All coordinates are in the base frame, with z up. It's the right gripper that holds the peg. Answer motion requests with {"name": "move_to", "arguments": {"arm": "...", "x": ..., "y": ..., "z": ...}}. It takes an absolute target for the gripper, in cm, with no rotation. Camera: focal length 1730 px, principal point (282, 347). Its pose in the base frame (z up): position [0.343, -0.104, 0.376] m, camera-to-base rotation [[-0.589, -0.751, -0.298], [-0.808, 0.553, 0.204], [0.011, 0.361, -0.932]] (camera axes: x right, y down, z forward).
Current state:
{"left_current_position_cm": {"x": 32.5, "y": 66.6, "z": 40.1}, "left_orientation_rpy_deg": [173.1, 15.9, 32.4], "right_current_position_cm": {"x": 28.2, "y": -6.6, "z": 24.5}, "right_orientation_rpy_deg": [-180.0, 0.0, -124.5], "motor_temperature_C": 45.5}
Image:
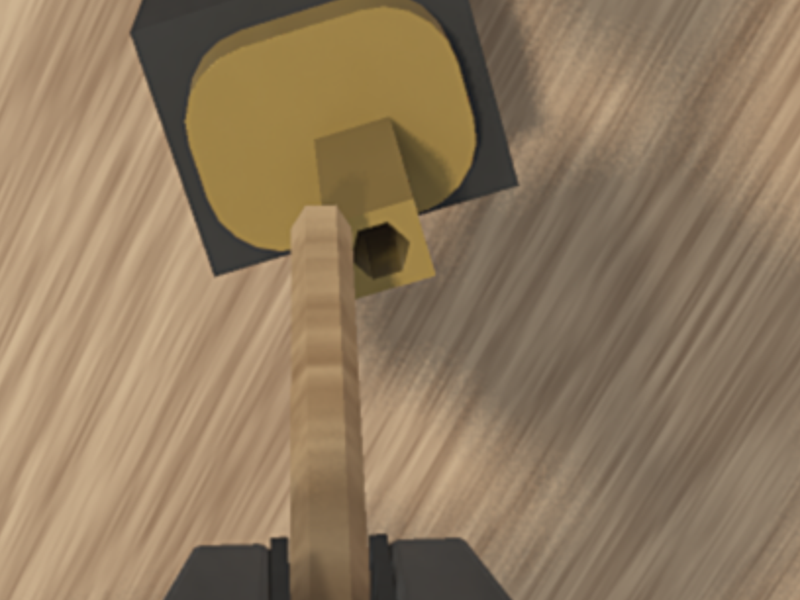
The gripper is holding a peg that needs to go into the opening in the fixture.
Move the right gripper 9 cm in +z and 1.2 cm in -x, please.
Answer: {"name": "move_to", "arguments": {"arm": "right", "x": 27.0, "y": -6.6, "z": 33.5}}
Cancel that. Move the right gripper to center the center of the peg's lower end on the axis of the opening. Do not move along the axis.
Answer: {"name": "move_to", "arguments": {"arm": "right", "x": 27.2, "y": -6.8, "z": 24.5}}
